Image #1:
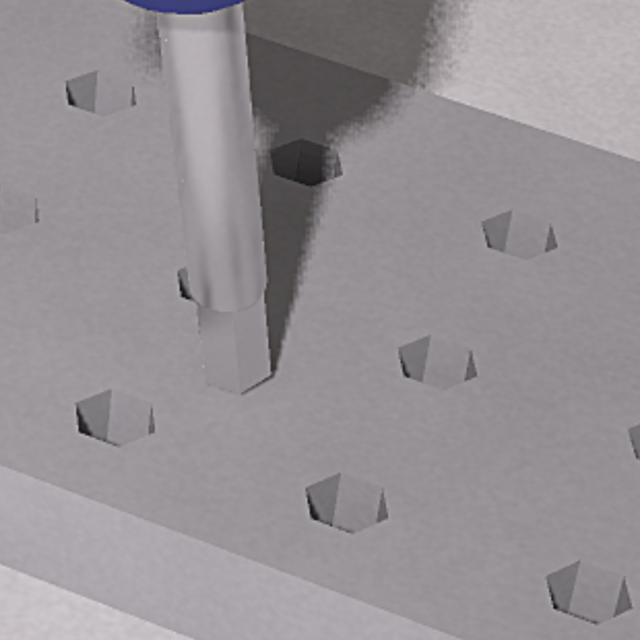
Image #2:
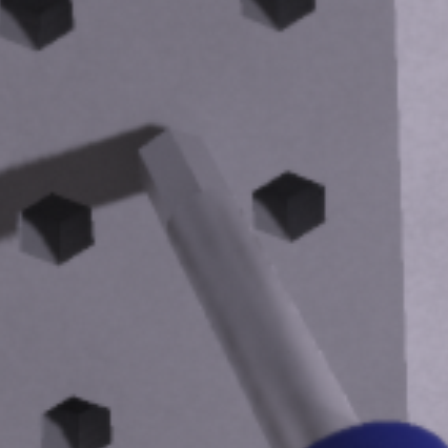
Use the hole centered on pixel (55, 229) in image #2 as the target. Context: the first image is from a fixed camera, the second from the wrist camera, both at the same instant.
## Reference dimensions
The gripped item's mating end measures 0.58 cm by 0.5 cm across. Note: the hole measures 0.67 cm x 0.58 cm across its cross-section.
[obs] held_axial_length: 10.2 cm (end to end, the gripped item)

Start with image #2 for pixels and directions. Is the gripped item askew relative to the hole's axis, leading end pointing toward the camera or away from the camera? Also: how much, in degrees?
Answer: 3.5° toward
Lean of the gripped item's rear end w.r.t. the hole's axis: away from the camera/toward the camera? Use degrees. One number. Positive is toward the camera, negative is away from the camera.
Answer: -3.5
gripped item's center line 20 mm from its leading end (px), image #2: [243, 297]
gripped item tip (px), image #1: [236, 367]
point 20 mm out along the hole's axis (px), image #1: [239, 76]
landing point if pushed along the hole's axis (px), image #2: [169, 152]
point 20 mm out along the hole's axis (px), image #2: [50, 370]
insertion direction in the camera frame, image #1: [-0.06, 0.72, 0.69]
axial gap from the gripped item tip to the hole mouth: 1 mm
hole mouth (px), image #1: [215, 283]
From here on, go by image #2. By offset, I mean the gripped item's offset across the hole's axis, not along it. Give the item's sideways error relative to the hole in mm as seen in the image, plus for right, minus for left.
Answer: +9 mm
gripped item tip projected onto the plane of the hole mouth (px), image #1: [235, 374]
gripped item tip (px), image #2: [169, 157]
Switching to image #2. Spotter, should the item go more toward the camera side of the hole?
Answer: No
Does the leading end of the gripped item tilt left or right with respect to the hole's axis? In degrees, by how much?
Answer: 13.3° left
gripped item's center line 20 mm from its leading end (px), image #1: [218, 190]
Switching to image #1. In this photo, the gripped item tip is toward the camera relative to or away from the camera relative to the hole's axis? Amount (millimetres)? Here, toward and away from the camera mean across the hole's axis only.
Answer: 11 mm toward
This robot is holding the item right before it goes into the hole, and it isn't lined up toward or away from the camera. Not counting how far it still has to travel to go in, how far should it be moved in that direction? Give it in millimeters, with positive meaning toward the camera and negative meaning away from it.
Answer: -11 mm
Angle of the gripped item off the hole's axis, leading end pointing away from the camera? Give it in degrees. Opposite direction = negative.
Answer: +10.9
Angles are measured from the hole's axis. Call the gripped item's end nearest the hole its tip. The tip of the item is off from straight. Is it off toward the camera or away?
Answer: away
